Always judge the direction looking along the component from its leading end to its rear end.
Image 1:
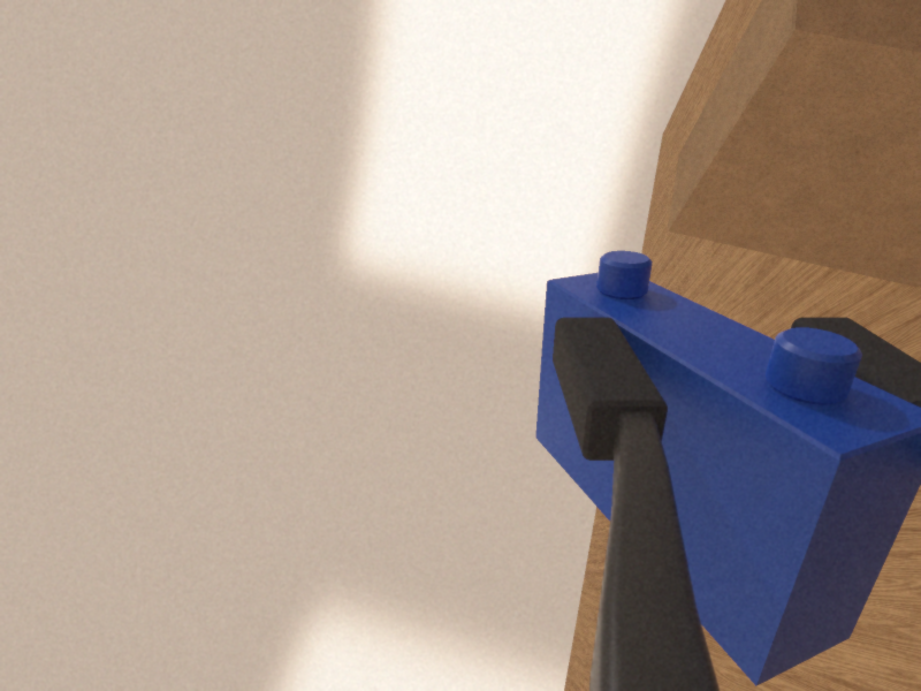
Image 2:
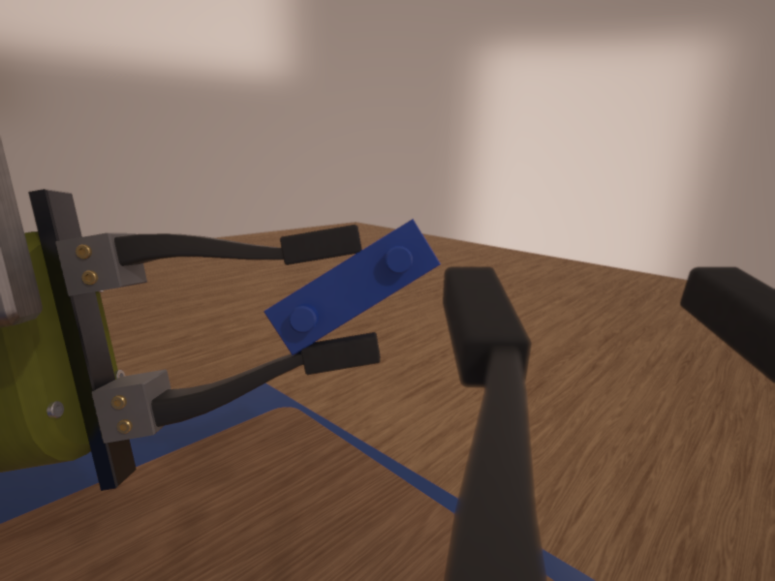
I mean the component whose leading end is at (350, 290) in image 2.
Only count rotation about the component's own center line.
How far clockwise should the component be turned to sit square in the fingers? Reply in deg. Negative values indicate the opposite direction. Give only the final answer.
+22.2
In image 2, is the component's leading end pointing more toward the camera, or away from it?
toward
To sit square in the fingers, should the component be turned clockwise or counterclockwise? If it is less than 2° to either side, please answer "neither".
clockwise
